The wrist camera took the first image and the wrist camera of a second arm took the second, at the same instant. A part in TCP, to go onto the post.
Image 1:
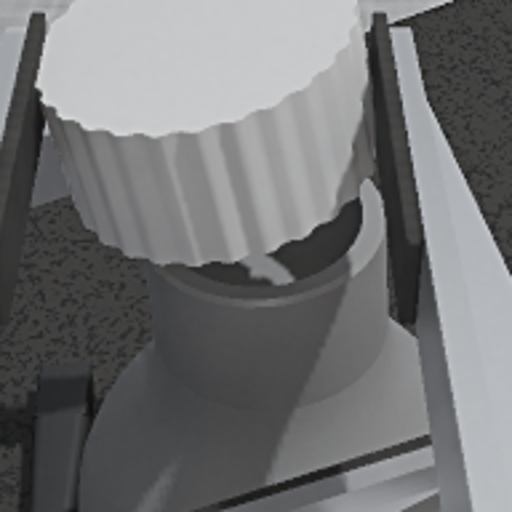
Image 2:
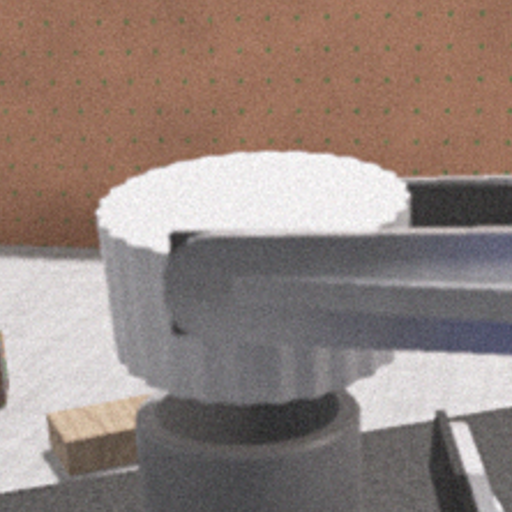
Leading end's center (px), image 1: (226,155)
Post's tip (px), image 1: (262,215)
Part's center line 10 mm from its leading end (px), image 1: (209,94)
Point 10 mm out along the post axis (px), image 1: (257,158)
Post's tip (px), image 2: (247,406)
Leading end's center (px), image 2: (260,332)
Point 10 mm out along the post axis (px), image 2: (244,343)
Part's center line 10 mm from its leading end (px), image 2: (256,266)
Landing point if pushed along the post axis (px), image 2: (263,417)
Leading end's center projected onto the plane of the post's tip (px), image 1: (233,232)
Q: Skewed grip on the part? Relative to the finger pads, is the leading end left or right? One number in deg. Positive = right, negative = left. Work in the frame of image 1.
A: 11
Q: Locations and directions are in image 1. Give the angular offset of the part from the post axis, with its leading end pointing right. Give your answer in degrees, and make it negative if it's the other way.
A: 7
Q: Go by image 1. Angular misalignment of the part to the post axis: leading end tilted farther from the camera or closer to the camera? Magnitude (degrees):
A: 1° closer
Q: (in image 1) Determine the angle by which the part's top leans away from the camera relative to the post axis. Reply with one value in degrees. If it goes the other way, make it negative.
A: 1
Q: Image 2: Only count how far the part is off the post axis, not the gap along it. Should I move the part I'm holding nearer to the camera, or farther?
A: I should move it farther.
